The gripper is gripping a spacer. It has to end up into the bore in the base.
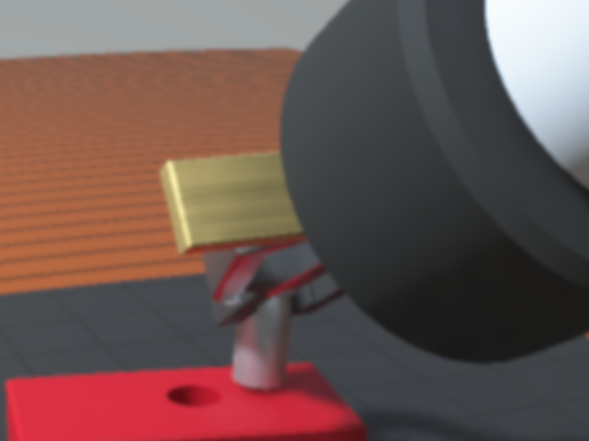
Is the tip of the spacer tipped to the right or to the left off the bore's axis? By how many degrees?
left, 2°

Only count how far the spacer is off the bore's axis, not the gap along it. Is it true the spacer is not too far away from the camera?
No

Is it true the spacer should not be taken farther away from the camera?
Yes

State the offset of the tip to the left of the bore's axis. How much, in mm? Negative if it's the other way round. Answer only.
-19.0

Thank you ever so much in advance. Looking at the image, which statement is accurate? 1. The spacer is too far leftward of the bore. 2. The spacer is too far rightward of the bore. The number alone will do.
2

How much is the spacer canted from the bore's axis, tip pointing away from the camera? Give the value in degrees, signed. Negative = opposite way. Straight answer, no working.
-3
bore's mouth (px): (193, 395)
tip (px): (258, 378)
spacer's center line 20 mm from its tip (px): (264, 314)
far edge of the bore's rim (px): (195, 385)
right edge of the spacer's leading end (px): (285, 381)
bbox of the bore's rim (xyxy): [166, 385, 221, 406]
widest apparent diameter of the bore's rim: 55 px
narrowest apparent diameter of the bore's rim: 21 px
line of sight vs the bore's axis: 67°
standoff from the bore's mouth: 2.3 mm
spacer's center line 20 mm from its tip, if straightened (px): (261, 315)
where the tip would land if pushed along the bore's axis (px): (258, 386)
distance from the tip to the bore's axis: 21.5 mm
